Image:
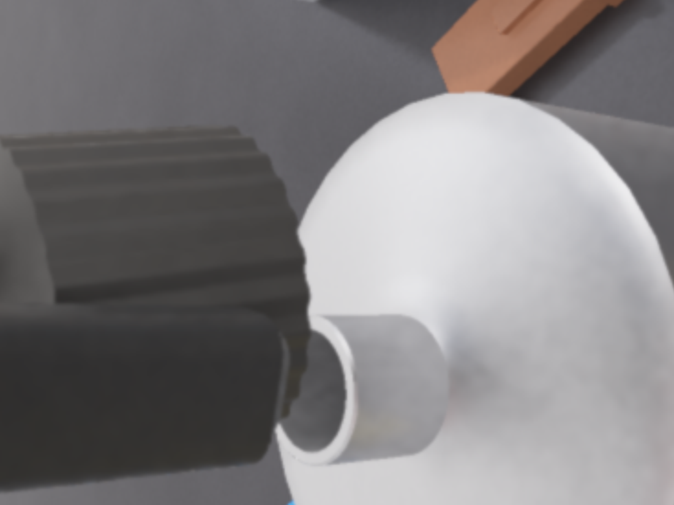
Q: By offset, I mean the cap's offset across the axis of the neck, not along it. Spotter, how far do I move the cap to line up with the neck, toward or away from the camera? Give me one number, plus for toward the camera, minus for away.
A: -13.7 mm

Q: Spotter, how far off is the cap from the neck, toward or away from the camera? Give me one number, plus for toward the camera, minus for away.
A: +13.7 mm

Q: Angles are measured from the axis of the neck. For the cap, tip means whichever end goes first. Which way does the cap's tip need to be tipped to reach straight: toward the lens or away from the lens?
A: Away from the lens, by 7°.

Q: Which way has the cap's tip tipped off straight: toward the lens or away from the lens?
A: Toward the lens, by 7°.

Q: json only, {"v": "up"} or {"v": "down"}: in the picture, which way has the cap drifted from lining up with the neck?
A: {"v": "up"}

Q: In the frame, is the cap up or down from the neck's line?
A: It's up from the line in the frame.

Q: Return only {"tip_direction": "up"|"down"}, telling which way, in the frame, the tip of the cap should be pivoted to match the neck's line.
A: {"tip_direction": "down"}

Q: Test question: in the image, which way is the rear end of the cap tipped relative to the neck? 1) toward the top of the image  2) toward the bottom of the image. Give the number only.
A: 2

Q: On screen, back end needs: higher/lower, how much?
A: Higher, 7°
